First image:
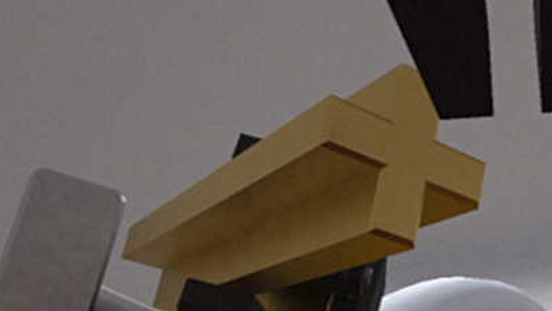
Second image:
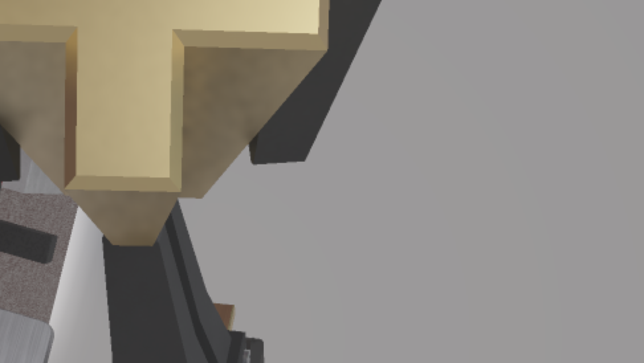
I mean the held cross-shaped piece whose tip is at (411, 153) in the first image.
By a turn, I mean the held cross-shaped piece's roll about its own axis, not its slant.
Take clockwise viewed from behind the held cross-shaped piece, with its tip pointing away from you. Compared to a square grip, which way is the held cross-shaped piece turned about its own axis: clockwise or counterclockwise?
clockwise
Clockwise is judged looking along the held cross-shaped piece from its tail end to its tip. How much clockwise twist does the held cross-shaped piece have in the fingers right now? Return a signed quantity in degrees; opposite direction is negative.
5
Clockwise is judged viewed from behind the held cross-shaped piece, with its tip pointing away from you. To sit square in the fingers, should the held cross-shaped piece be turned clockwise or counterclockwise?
counterclockwise
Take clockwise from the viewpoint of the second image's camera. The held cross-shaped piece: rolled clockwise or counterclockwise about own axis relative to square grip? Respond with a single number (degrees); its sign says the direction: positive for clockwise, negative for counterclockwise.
5
